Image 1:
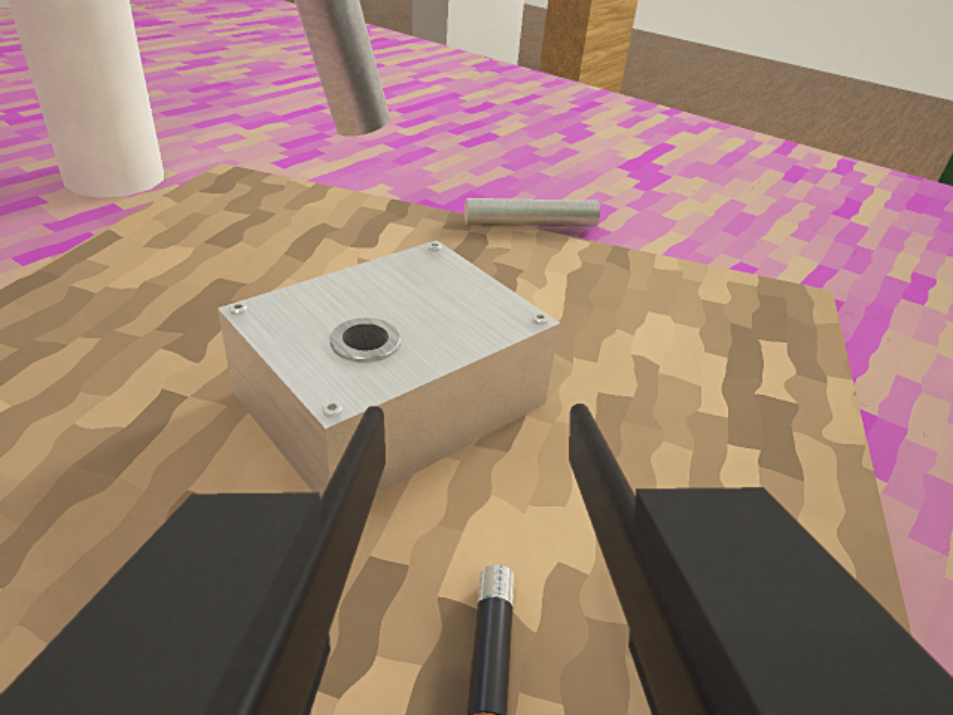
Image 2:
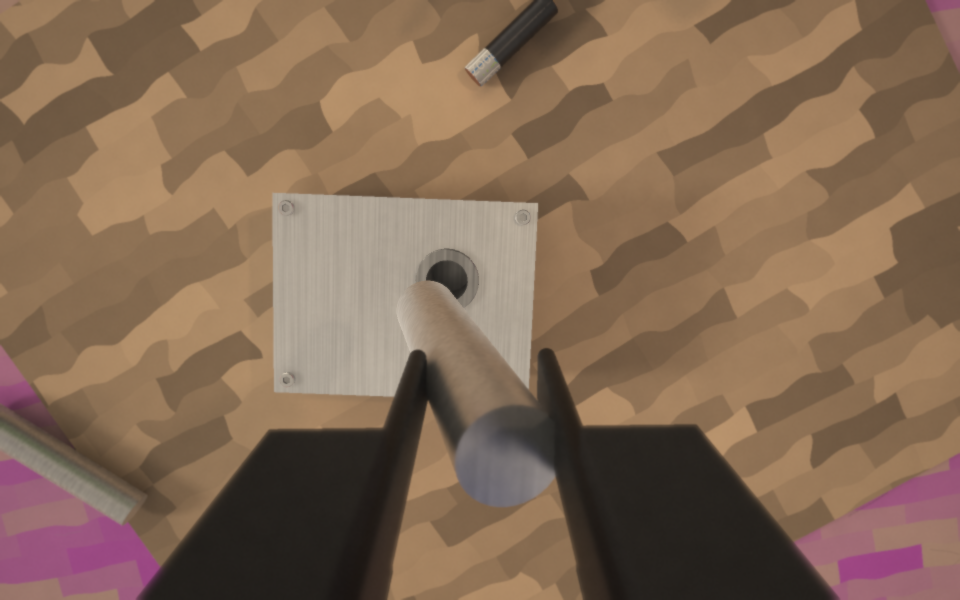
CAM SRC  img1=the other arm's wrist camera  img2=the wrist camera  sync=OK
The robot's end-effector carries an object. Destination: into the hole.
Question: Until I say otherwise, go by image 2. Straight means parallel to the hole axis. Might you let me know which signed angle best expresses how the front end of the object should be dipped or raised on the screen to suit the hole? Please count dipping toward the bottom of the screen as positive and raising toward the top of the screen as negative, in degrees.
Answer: +7°

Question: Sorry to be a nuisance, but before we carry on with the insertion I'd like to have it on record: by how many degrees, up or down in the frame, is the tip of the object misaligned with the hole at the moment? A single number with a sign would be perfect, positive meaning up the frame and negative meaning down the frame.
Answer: +7°

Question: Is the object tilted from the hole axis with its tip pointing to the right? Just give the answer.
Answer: no
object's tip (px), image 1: x=363, y=124
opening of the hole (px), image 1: x=365, y=336
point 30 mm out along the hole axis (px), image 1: x=363, y=261
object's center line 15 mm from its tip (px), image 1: x=347, y=70
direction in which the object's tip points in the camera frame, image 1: [0.17, 0.74, 0.65]
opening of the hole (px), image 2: x=446, y=281
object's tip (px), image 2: x=426, y=309
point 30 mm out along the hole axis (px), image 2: x=441, y=290
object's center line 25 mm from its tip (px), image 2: x=443, y=338
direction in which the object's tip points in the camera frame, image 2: [-0.23, -0.25, 0.94]
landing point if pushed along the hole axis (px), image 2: x=443, y=281
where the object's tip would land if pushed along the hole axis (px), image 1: x=368, y=335

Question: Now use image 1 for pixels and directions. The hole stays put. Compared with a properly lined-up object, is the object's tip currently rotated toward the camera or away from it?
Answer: The tip is rotated 2° away from the camera.

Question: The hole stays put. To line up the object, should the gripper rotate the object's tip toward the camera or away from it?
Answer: Rotate the tip 2° toward the camera.
